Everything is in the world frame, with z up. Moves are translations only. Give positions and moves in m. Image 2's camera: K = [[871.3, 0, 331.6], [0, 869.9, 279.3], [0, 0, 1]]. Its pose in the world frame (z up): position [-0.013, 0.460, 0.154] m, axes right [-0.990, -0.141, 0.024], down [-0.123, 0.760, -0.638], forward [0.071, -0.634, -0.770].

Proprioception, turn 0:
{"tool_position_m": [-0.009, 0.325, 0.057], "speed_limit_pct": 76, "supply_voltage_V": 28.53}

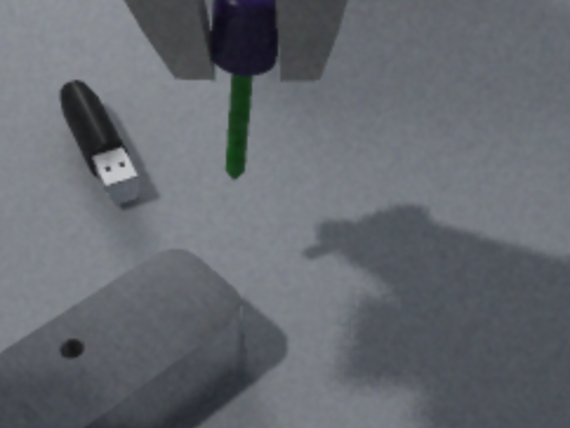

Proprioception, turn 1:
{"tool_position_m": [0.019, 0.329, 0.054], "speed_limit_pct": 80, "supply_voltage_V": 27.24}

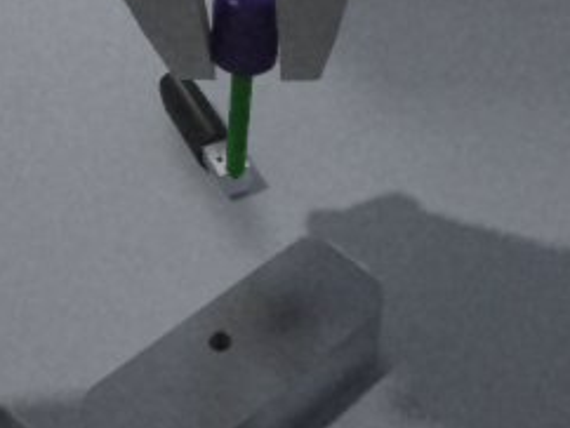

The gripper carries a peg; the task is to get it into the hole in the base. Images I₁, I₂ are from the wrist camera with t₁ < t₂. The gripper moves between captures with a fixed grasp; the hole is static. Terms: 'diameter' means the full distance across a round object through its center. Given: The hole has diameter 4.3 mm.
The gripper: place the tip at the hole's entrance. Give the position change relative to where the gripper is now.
[-0.004, 0.035, -0.008]
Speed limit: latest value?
80%
